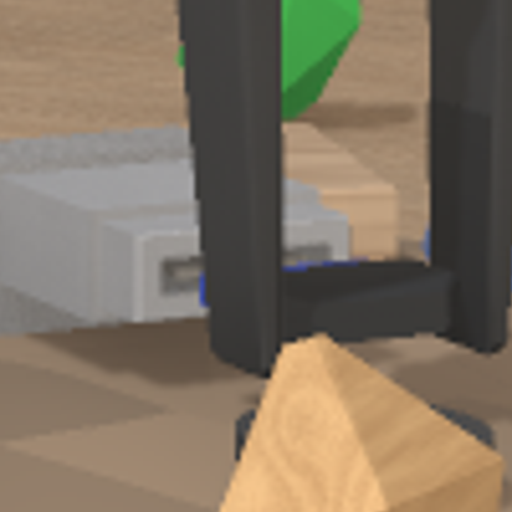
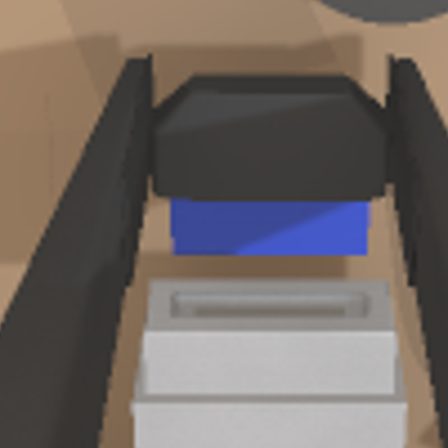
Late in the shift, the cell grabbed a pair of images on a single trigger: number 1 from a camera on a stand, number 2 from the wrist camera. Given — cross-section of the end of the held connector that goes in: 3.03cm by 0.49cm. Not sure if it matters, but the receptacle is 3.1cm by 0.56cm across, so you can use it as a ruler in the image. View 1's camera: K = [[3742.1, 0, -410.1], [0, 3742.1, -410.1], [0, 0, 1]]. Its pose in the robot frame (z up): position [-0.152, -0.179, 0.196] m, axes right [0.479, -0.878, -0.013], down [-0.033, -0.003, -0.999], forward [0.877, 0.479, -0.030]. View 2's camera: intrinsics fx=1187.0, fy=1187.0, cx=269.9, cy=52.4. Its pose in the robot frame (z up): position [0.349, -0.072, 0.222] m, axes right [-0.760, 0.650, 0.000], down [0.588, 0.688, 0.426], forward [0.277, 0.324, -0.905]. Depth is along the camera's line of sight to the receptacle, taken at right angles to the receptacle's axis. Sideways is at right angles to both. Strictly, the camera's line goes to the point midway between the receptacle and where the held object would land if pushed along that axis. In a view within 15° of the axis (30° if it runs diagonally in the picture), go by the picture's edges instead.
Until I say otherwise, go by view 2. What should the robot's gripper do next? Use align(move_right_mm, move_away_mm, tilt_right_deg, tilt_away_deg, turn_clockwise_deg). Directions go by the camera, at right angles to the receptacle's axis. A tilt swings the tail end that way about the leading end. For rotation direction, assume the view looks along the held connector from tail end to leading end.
align(0.0, 0.2, 0, 0, 0)
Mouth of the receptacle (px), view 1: (245, 268)
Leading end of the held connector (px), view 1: (283, 281)
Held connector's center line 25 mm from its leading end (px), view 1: (368, 314)
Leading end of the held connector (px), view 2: (269, 246)
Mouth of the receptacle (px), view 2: (269, 304)
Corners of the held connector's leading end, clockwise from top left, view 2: (174, 237), (364, 238), (367, 256), (171, 255)
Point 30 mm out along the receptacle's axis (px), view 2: (269, 142)
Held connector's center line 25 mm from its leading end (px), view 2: (270, 105)
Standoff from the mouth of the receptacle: 11 mm
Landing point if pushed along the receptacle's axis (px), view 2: (269, 305)
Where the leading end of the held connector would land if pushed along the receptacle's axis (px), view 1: (245, 267)

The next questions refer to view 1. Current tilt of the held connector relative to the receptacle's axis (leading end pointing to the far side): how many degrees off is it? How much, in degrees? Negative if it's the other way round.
0
